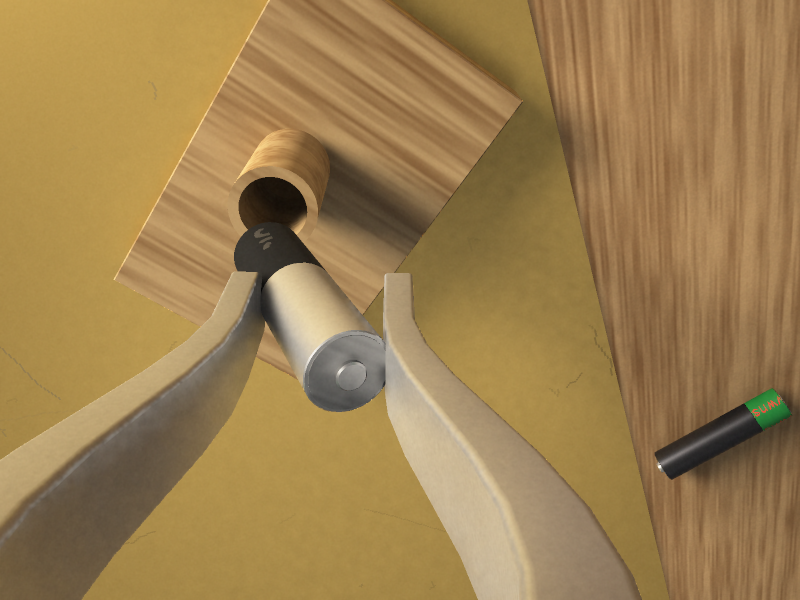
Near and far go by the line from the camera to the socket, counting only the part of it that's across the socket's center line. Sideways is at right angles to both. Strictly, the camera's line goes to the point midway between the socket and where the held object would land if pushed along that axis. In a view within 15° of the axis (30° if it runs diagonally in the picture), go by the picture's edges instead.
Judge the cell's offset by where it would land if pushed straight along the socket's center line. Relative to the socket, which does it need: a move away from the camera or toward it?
toward
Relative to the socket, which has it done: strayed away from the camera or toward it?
away
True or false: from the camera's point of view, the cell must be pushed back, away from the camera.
False
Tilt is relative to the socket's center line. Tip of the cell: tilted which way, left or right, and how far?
21° to the left
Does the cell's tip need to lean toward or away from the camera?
It needs to lean toward the camera.
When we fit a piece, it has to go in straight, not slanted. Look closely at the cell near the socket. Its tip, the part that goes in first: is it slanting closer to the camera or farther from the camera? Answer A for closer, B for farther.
B
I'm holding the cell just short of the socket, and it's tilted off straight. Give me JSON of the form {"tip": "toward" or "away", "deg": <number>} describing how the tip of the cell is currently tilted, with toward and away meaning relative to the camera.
{"tip": "away", "deg": 11}
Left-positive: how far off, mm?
-2.6 mm
